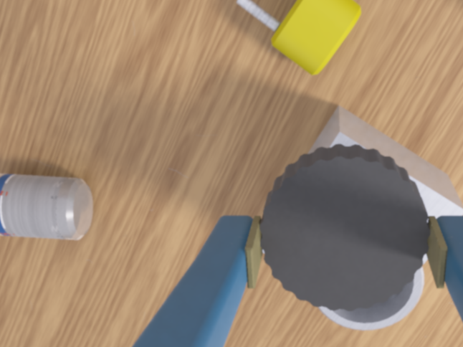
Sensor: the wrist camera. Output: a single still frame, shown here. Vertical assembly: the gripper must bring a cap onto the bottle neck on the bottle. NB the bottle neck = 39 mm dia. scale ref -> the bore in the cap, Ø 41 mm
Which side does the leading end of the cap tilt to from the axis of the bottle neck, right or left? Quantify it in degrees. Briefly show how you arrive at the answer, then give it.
Leading end at (344, 221)
10 mm back along its center line: (344, 236)
If it were straight, that would be at (344, 236)
The difference has a component of 0.2 px right
At about 3.72 px/mm, that's 0.2 / 3.72 = 0.1 mm
Its tail end leans asin(0.1 / 10) = 1° that way, so its leading end points left
Answer: Left, 1 deg
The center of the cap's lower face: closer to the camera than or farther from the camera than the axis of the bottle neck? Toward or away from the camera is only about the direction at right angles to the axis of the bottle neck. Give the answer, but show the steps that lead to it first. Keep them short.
Leading end at (344, 221), bottle neck at (366, 283)
Gap along the axis ≈ 22.0 mm
Pushed straight on, it lands at (343, 193)
Its miss has a component of 90.9 px closer to the camera
Scale that way ≈ 2.76 px/mm
Offset = 90.9 / 2.76 = 32.9 mm
Answer: Closer
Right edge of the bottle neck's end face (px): (422, 279)
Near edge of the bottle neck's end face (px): (363, 233)
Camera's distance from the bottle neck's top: 20.9 cm
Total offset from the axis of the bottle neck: 33.4 mm
